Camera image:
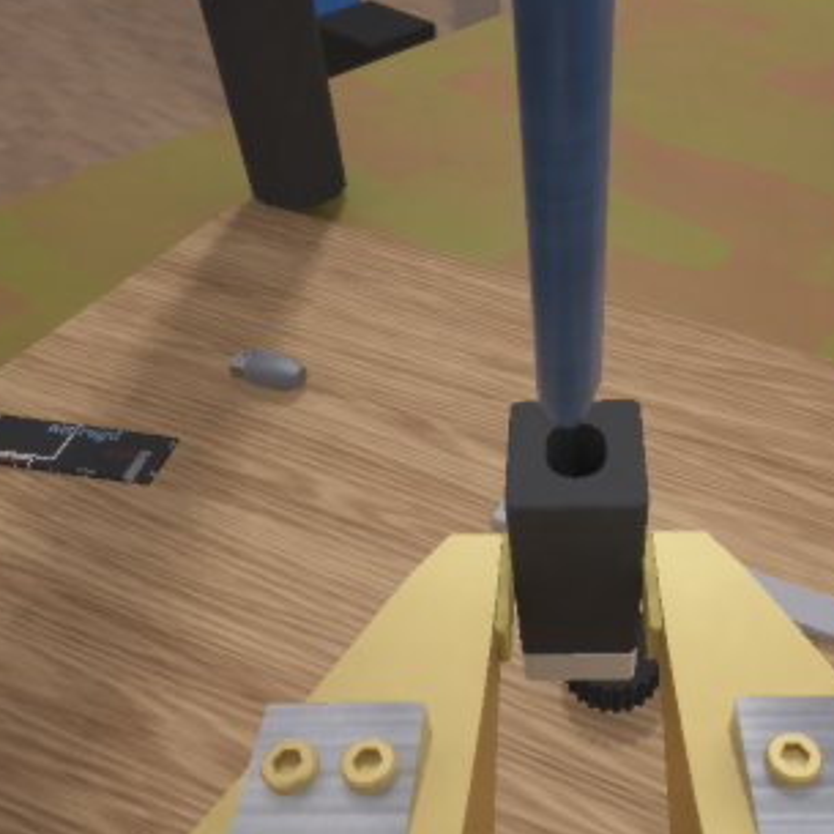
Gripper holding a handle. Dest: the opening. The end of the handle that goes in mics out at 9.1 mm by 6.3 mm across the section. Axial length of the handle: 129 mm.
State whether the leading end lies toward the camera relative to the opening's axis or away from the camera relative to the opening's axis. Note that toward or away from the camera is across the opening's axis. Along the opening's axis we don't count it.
Toward
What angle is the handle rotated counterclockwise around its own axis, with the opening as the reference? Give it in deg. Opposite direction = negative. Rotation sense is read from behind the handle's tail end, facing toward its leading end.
-19
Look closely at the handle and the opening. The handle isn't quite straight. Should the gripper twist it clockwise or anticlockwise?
anticlockwise
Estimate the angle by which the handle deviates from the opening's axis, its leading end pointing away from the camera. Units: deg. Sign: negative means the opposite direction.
8
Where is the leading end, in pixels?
[570, 410]
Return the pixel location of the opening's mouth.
[575, 449]
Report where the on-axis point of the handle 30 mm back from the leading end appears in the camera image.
[566, 159]
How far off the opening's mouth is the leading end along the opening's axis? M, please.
0.0178 m
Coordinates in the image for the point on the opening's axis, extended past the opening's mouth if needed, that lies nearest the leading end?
[574, 342]
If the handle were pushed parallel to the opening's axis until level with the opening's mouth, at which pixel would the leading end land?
[572, 516]
